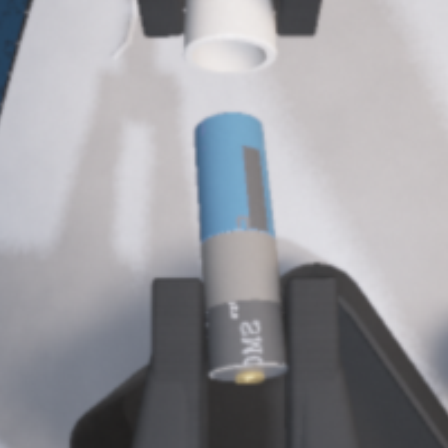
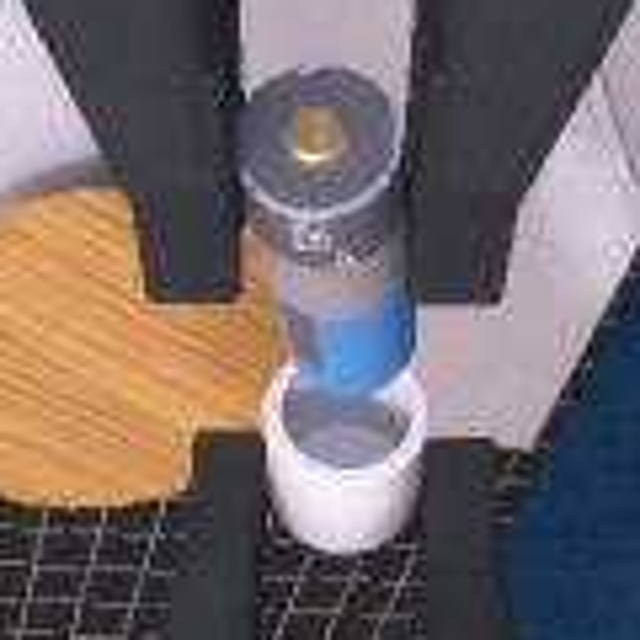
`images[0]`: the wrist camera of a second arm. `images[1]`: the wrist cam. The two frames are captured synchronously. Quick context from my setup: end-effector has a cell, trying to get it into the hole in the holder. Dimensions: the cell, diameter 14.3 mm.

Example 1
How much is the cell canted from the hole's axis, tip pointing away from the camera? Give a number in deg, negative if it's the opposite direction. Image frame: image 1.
12
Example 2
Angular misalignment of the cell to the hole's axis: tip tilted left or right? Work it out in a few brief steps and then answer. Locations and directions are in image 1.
Tip at [228, 129]
50 mm back along its center line: [249, 373]
If it were straight, that would be at [229, 379]
The difference has a component of 19.6 px right
At about 5.48 px/mm, that's 19.6 / 5.48 = 3.6 mm
Its tail end leans asin(3.6 / 50) = 4° that way, so its tip points left
Final answer: Left
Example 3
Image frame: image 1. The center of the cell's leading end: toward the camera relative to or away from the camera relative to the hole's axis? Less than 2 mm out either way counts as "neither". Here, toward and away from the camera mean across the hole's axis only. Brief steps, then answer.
Image 1: tip at [228, 129], hole at [229, 56]
Image 2: tip at [352, 335], hole at [346, 409]
Let g be the gap along the axis, d the offset away from image 1's camera, and s the offset to the right in image 1
s ≈ -0.3 mm
In image 1 it looks 14.7 mm out along the axis: 0.91 g + 0.42 d = 14.7
In image 2 it looks 8.2 mm out along the axis: 0.47 g + 0.88 d = 8.2
Solving: g = 15.7 mm, d = 0.9 mm
Final answer: neither
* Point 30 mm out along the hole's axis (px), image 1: [230, 195]
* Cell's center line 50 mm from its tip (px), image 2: [316, 138]
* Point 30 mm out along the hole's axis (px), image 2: [351, 272]
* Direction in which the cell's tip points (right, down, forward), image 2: [0.07, 0.22, 0.97]
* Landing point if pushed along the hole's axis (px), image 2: [349, 403]
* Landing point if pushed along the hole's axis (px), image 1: [228, 58]
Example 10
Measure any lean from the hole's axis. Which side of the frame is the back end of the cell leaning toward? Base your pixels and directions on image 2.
Left
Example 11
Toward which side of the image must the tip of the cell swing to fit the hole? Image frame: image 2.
Left
